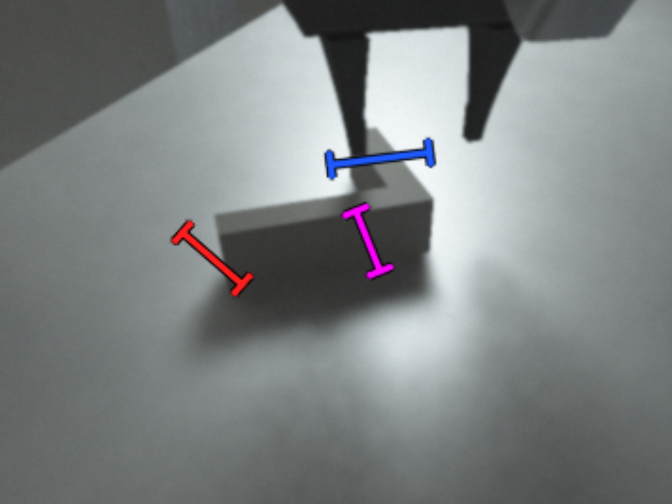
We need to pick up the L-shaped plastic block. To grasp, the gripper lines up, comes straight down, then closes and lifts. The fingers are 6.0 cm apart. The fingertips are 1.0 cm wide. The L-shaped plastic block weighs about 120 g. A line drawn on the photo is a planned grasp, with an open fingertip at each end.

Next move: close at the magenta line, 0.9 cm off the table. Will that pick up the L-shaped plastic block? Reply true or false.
true
